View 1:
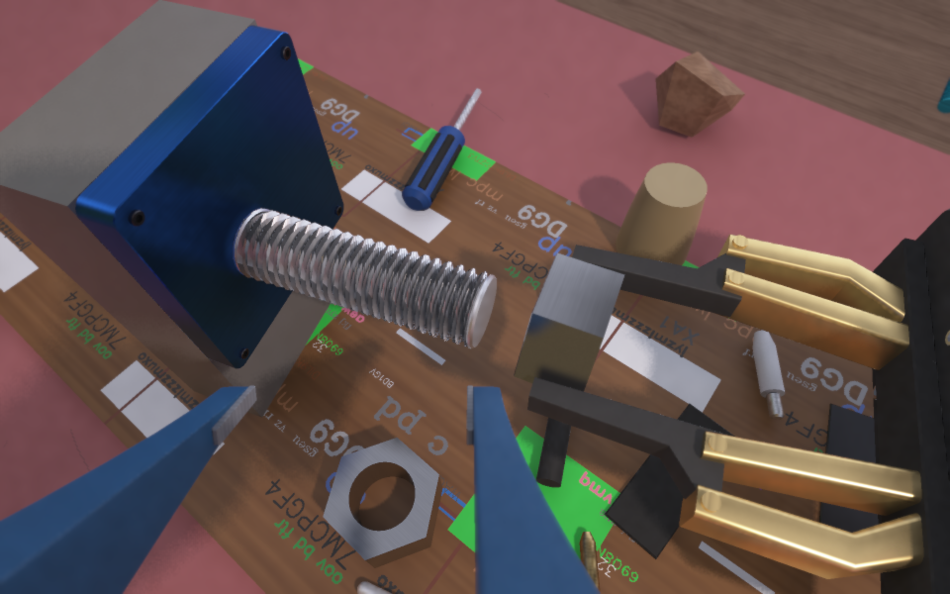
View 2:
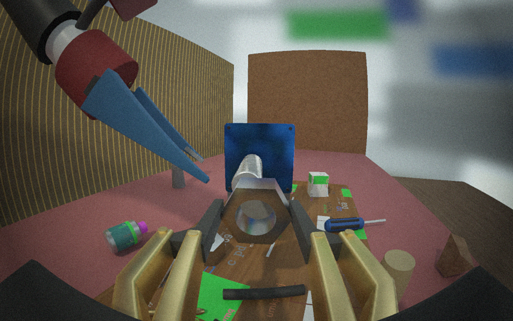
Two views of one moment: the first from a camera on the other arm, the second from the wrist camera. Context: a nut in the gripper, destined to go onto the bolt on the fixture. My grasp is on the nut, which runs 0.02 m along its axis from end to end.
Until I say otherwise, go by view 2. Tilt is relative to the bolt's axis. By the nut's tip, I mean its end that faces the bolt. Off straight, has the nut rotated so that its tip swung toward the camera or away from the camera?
Toward the camera

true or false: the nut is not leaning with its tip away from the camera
true

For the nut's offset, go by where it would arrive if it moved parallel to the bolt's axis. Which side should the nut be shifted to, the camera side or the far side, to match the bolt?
The camera side, 6.4 mm.

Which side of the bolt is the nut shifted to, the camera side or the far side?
The far side, 6.4 mm.

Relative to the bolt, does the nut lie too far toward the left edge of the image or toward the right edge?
It lies too far toward the right edge.

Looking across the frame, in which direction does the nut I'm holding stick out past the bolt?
To the right.

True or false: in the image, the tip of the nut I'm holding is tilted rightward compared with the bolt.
True

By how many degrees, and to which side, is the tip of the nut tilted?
2° to the right
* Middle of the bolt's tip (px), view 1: [485, 312]
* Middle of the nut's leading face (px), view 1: [538, 315]
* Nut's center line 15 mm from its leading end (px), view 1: [584, 332]
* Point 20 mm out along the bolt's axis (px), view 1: [549, 332]
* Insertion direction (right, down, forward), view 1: [-0.93, -0.28, 0.22]
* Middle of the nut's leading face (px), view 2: [257, 203]
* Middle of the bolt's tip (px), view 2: [246, 186]
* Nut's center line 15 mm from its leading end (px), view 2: [256, 214]
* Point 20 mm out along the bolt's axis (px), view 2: [244, 196]
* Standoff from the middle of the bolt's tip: 14.4 mm
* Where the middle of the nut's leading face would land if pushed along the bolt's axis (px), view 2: [258, 196]
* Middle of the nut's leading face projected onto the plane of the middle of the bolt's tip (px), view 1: [494, 302]
